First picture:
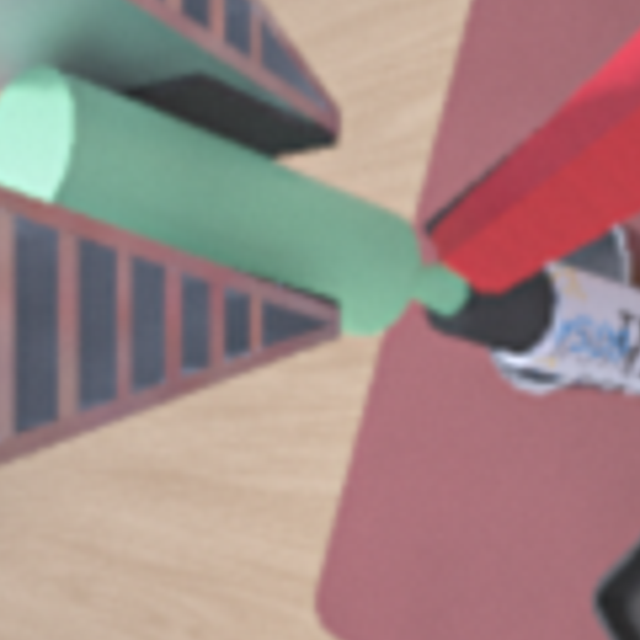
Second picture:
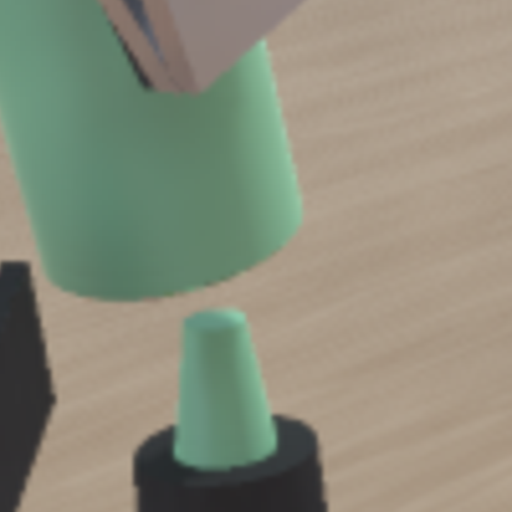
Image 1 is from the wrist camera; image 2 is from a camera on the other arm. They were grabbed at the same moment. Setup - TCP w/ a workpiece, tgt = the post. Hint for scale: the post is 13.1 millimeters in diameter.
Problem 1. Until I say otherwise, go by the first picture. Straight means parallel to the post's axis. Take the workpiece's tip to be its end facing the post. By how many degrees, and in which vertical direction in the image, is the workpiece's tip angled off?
3° down

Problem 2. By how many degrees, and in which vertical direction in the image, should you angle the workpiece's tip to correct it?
3° up

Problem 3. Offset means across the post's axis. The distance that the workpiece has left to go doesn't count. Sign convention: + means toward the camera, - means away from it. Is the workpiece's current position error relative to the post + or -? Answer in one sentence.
The error is +.

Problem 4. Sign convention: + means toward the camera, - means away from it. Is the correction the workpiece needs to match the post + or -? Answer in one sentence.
The correction is -.

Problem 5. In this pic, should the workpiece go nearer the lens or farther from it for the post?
Farther

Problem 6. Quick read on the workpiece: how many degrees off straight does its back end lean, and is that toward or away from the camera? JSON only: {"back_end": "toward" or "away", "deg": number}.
{"back_end": "toward", "deg": 10}

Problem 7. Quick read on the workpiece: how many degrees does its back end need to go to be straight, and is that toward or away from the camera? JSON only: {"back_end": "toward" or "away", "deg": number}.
{"back_end": "away", "deg": 10}
